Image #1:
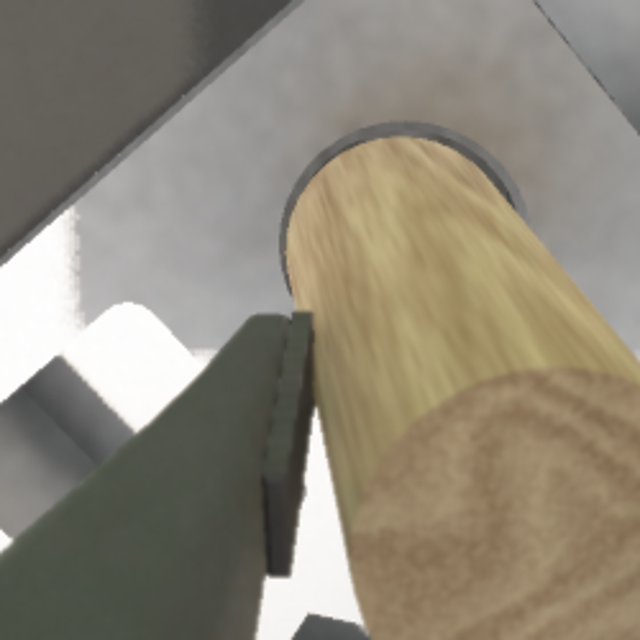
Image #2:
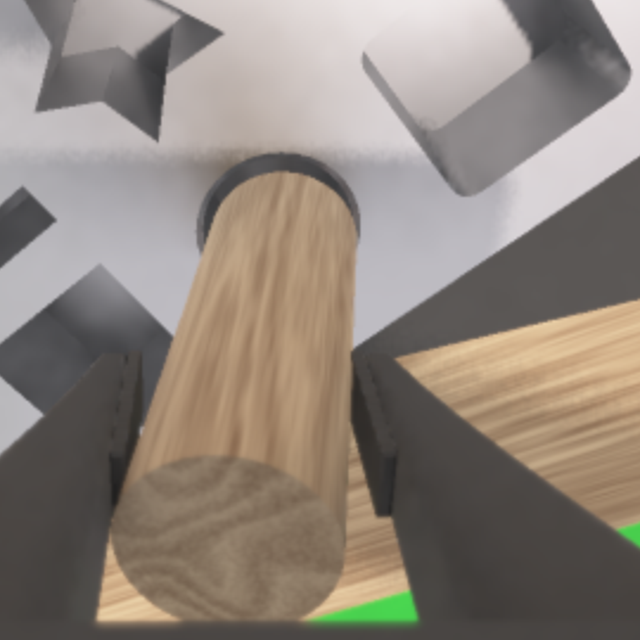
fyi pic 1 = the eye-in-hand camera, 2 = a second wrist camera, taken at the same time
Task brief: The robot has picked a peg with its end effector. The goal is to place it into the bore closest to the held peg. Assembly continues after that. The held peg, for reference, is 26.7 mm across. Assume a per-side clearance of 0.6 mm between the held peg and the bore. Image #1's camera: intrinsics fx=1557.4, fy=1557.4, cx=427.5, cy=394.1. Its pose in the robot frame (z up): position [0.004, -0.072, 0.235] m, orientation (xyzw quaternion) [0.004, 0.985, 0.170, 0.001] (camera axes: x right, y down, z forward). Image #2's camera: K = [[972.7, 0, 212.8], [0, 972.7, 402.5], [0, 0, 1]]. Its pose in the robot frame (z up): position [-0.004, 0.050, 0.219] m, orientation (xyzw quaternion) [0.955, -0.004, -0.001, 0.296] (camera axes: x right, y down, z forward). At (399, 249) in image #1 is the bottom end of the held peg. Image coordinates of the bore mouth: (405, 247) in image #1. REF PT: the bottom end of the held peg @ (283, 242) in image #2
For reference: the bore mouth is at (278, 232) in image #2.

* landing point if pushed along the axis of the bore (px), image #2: (282, 235)
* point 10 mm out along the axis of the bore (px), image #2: (281, 255)
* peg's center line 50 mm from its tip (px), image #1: (466, 390)
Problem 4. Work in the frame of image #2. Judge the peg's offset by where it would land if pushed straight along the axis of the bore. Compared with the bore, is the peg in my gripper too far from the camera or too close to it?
It's too far from the camera.
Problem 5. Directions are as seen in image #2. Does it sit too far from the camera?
Yes.
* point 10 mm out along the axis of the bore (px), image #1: (404, 269)
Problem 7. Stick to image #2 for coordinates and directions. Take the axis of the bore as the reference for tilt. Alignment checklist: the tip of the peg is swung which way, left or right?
right
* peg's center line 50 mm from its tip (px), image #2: (255, 391)
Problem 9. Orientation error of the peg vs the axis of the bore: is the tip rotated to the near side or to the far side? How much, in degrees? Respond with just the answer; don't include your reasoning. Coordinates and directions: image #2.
far side, 1.6°
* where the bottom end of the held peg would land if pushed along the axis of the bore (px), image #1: (399, 243)
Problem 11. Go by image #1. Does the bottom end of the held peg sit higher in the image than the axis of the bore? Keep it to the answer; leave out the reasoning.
yes
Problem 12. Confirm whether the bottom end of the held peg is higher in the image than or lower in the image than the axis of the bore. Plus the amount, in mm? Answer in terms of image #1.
higher, 1 mm
